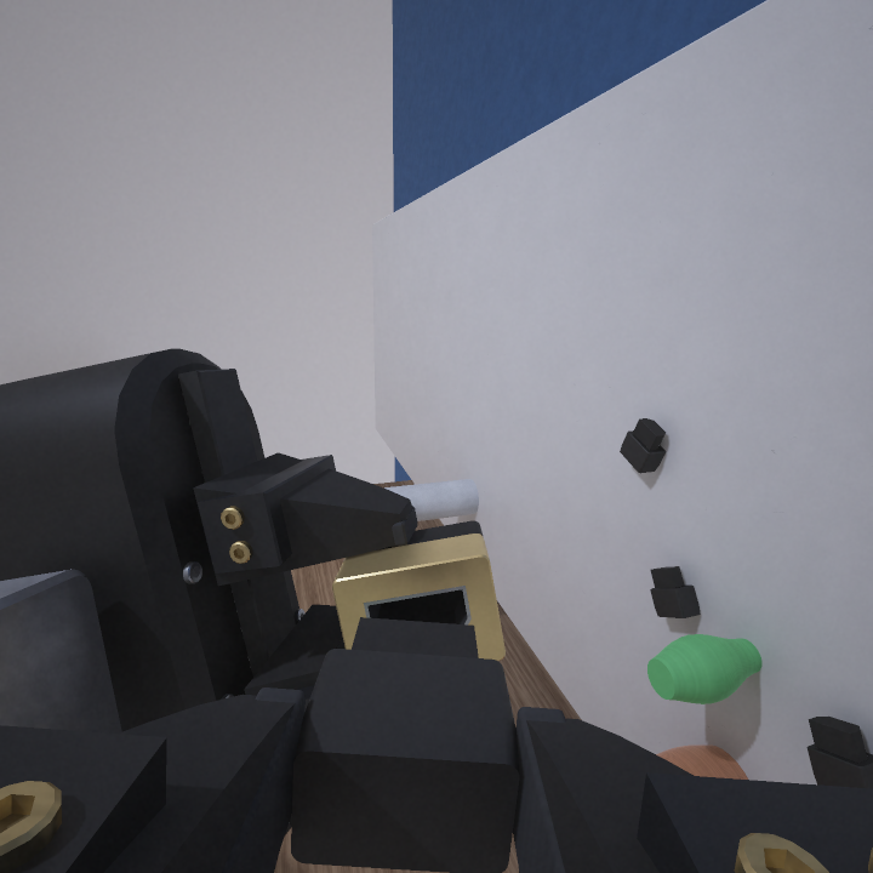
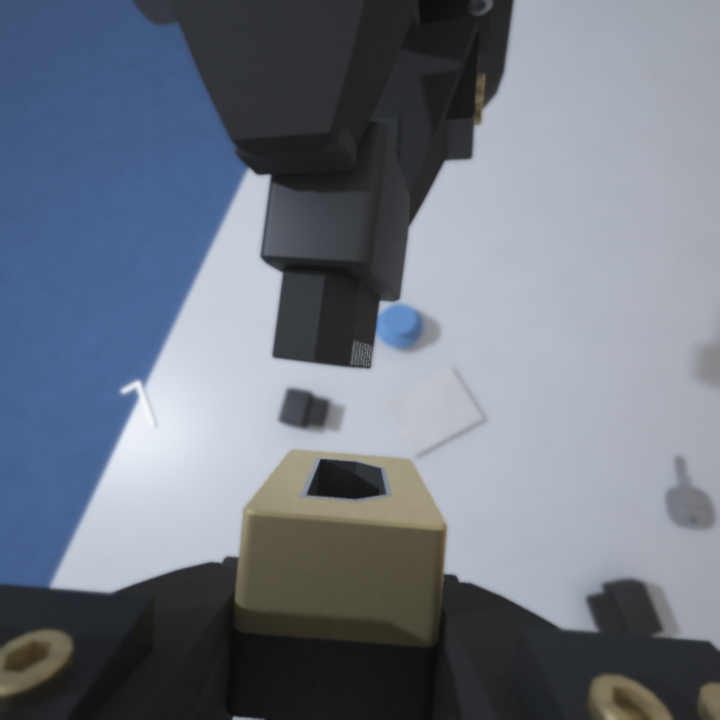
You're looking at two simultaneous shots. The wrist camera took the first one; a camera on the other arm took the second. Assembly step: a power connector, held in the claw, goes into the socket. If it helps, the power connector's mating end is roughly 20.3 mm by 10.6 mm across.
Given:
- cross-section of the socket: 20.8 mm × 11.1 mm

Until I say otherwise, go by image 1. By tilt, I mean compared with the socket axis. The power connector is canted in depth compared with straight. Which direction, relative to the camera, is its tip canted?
Toward the camera

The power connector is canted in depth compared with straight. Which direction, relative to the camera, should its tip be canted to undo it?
Away from the camera

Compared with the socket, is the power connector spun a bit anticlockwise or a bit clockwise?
clockwise

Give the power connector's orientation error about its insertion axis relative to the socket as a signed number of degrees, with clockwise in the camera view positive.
15°

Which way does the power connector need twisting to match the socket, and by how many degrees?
Counterclockwise, 15°

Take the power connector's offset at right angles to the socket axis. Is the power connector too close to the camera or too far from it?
Too close

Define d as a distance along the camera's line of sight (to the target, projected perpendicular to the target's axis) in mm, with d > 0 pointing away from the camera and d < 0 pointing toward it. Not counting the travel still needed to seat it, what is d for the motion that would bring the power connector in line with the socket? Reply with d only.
4.6
